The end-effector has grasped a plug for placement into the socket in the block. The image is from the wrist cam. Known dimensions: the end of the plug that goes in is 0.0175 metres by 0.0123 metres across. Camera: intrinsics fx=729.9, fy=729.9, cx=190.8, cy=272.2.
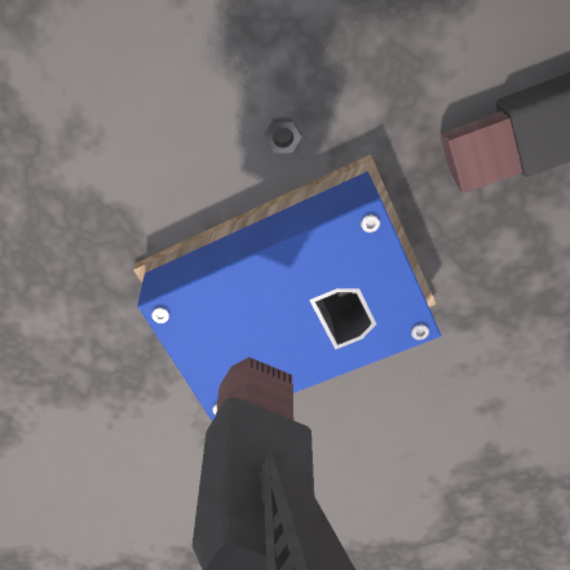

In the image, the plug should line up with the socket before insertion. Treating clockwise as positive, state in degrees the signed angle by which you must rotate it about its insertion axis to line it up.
+38°

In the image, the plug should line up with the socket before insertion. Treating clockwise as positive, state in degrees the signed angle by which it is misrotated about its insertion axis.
-38°

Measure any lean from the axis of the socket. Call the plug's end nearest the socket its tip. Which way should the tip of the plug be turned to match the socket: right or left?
Left

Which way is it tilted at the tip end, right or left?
right

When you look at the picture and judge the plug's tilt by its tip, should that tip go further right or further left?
The tip should go further left.

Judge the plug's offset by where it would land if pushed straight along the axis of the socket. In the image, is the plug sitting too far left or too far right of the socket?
Left

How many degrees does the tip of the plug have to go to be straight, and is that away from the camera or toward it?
3°, away from the camera

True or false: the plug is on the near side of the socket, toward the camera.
True

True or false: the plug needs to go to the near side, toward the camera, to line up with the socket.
False

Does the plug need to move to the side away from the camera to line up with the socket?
Yes
